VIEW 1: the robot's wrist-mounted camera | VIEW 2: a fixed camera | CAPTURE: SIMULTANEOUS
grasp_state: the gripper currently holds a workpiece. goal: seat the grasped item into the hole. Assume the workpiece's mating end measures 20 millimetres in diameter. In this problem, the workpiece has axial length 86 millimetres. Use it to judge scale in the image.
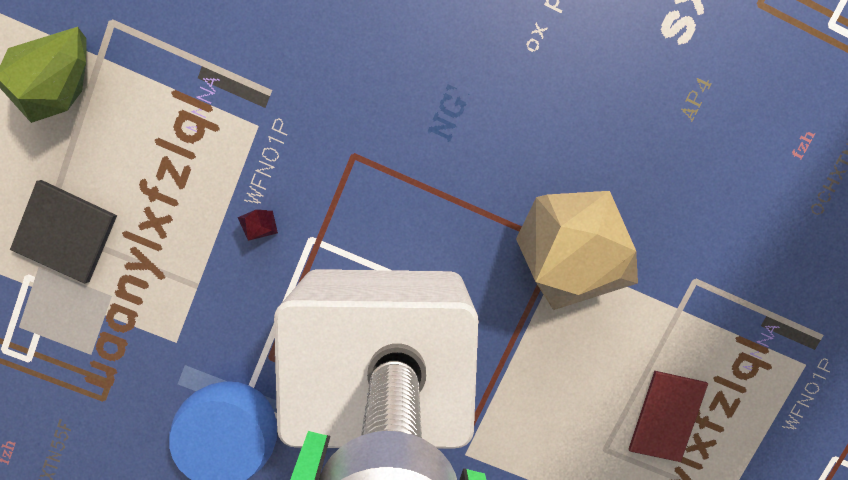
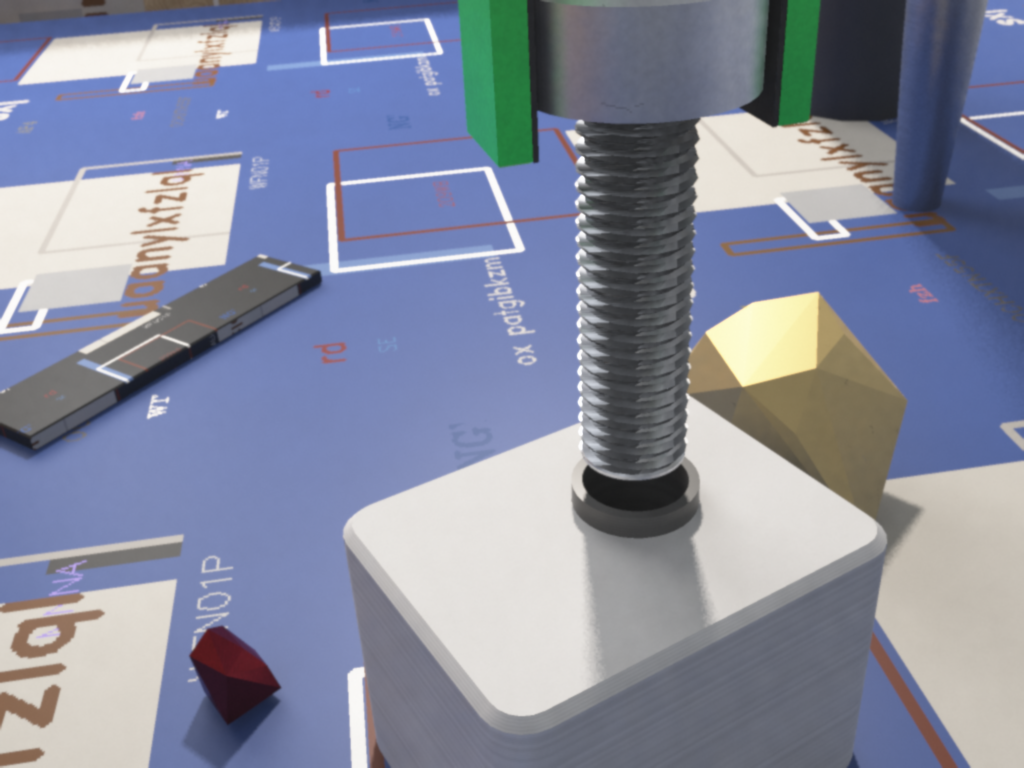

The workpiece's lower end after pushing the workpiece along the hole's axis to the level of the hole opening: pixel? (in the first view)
[394, 376]

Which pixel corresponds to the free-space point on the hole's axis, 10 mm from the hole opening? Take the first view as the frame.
[396, 386]

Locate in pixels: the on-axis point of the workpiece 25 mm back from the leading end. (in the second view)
[634, 333]

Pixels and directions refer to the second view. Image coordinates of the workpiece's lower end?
[632, 451]

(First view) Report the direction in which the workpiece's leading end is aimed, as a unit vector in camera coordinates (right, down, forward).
[-0.03, -0.16, 0.99]

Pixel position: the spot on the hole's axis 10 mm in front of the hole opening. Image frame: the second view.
[635, 434]

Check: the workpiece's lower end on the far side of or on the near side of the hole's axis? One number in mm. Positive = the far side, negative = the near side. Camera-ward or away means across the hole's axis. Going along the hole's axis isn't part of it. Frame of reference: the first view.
+0.4

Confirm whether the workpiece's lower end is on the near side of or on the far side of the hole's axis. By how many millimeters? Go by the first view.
0.4 mm to the far side

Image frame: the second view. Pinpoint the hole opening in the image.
[635, 478]

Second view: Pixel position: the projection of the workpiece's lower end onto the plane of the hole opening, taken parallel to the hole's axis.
[632, 480]

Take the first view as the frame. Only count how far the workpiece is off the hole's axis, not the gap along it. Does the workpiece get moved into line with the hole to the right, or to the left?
right

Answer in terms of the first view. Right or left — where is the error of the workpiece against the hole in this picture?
Left

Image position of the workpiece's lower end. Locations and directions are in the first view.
[394, 383]

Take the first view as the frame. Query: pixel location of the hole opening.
[396, 375]

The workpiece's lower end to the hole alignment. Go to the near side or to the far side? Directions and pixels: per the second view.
far side

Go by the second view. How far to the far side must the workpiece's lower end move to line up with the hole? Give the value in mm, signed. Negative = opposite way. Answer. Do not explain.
+0.8

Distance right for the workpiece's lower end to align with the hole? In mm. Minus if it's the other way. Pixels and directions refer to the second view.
+0.5

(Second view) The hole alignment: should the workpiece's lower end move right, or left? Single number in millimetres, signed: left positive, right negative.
-0.5
